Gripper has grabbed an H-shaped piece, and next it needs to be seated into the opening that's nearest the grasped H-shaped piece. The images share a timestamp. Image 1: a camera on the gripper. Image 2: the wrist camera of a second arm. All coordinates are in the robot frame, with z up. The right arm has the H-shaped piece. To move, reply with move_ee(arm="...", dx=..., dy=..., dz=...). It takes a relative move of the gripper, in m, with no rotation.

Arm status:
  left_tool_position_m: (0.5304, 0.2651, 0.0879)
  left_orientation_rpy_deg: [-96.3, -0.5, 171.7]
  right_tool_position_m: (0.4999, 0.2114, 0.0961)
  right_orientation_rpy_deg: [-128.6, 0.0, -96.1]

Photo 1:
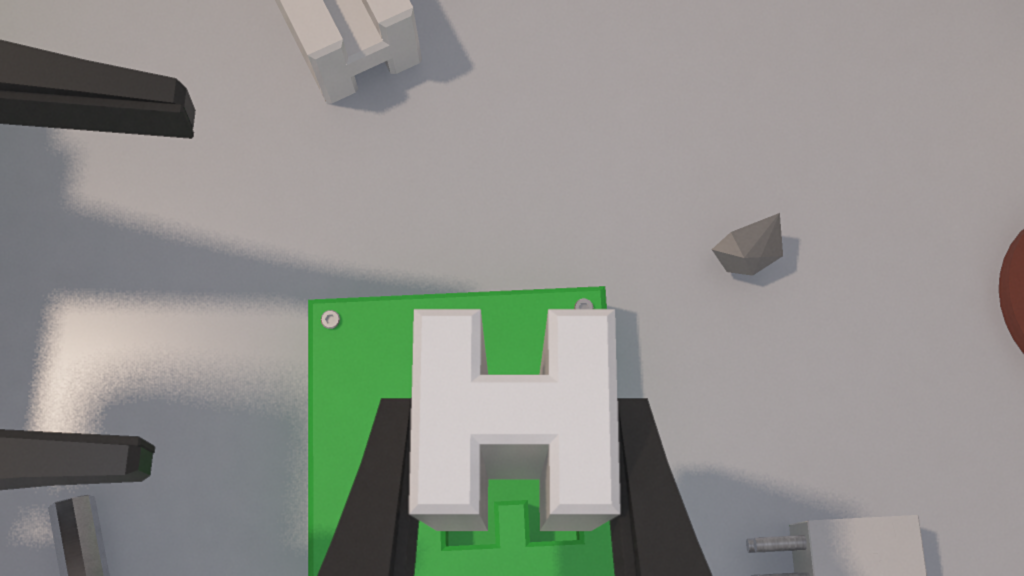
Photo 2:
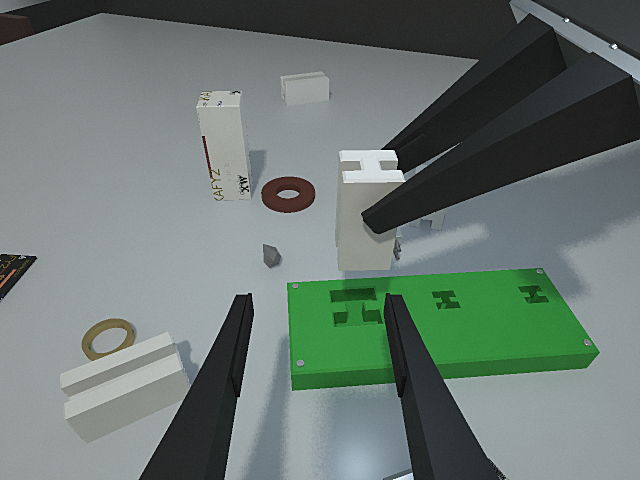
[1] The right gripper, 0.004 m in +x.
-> move_ee(arm="right", dx=0.0040, dy=0.0000, dz=0.0000)
